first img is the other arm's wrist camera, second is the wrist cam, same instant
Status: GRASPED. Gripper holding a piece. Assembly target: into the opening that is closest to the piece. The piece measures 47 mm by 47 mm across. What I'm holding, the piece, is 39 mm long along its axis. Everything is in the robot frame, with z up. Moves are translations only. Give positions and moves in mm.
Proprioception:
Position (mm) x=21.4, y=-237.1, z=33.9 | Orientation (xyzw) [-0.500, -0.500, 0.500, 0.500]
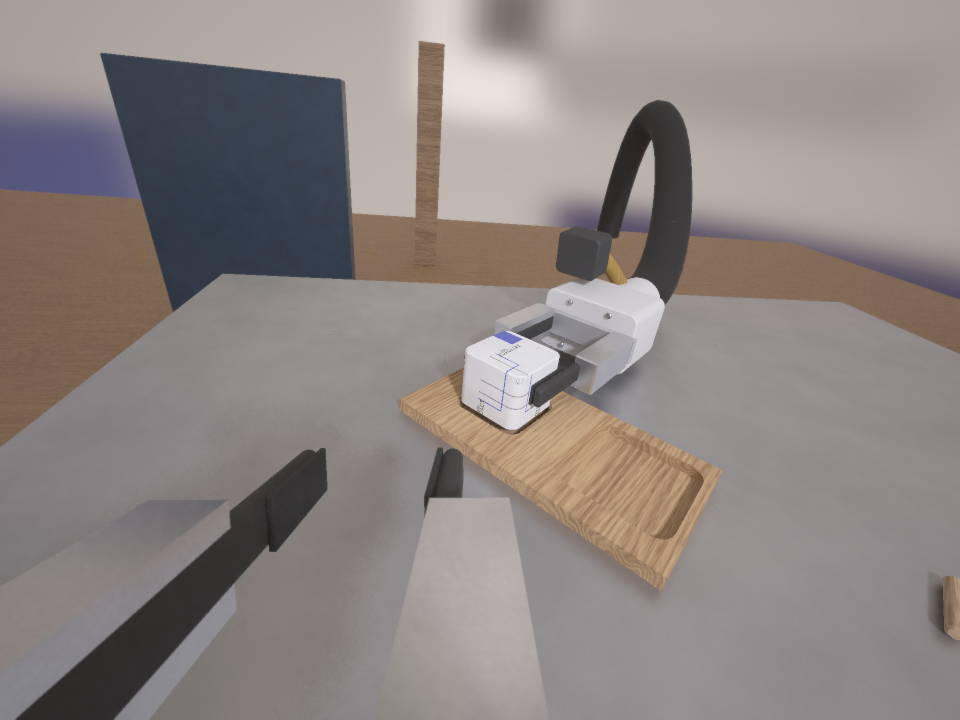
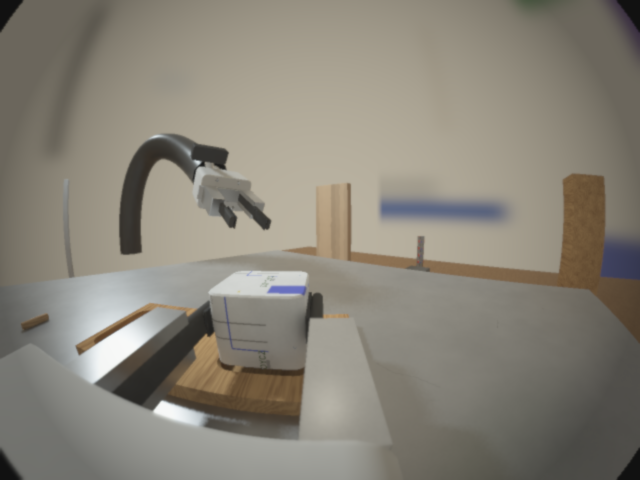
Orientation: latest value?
[-0.500, -0.500, 0.500, 0.500]

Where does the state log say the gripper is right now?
x=21.4, y=-237.1, z=33.9

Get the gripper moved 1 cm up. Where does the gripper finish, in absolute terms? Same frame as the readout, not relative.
x=21.4, y=-237.1, z=43.9

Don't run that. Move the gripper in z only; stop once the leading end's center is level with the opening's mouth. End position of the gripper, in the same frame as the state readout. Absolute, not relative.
x=21.4, y=-237.1, z=32.6
